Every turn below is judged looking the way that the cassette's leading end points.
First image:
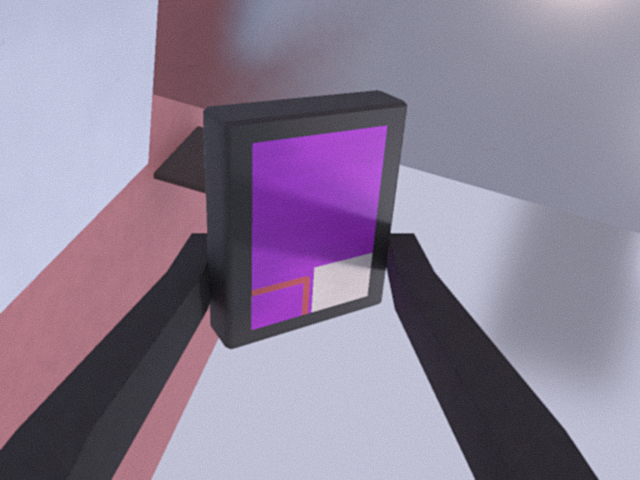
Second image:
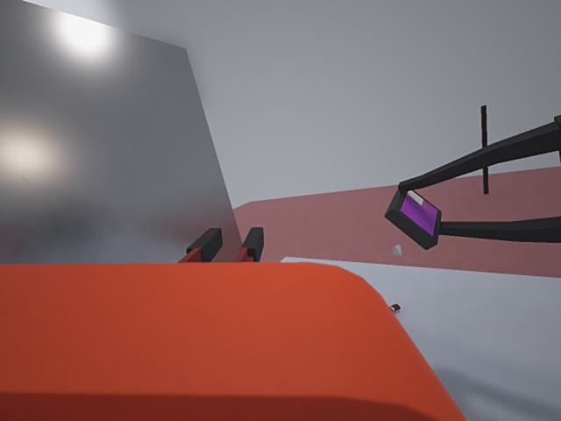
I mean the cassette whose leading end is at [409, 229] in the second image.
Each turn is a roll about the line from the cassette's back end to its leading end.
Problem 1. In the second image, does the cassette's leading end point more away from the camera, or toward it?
toward

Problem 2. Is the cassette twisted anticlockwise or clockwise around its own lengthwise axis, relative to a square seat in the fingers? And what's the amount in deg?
clockwise, 31°

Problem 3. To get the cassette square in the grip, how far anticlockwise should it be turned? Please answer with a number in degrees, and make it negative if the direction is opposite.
31
